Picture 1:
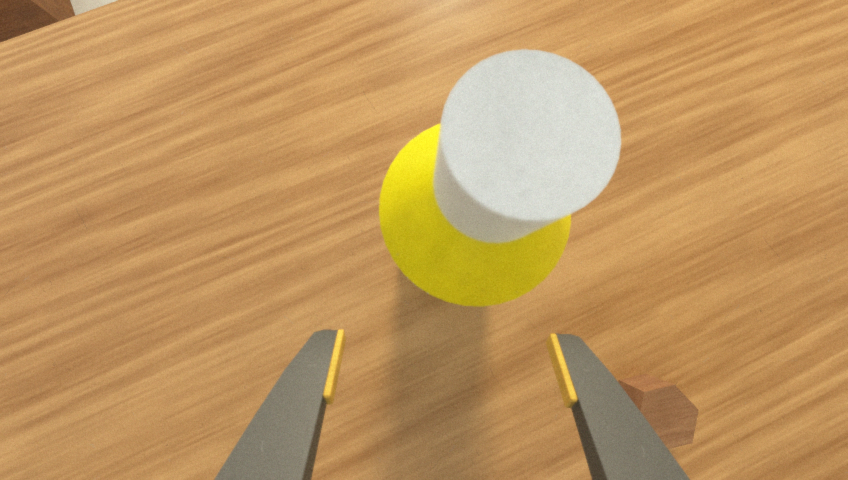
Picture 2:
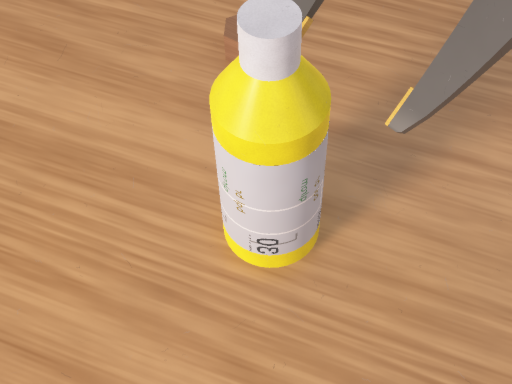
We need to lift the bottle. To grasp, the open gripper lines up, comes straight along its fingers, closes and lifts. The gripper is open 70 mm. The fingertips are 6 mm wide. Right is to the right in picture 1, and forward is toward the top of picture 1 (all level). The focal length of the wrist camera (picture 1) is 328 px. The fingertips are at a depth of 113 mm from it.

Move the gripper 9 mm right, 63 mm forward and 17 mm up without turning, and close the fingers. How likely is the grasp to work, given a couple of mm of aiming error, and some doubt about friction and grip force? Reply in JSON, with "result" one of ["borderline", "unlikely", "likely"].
{"result": "likely"}

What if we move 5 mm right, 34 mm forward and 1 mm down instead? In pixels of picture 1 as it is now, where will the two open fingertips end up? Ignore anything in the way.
[363, 235] and [555, 239]

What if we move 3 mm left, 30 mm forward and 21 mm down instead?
[350, 252] and [516, 255]

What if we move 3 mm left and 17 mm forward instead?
[339, 284] and [537, 288]

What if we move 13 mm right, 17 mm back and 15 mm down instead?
[385, 374] and [566, 377]
